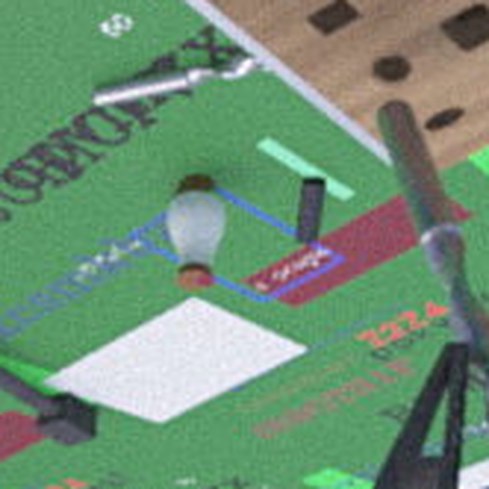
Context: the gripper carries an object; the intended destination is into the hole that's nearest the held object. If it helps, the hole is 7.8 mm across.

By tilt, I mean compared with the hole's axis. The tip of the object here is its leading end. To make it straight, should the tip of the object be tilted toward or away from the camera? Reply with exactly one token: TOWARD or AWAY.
TOWARD

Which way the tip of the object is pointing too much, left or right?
It points too much to the left.

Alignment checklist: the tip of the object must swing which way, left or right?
right

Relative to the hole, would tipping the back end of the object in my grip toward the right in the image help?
No

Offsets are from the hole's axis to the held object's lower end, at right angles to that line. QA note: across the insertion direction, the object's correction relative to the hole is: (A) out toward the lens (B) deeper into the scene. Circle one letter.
B
